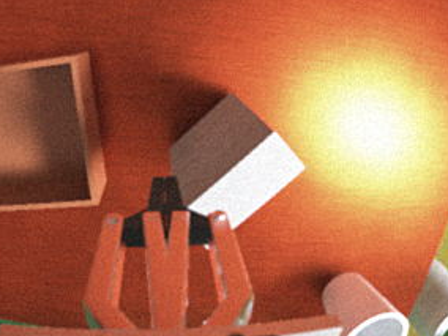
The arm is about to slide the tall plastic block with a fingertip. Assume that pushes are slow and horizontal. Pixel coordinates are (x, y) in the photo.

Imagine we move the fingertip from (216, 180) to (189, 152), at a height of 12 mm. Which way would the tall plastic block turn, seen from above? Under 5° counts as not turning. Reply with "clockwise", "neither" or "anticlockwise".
clockwise
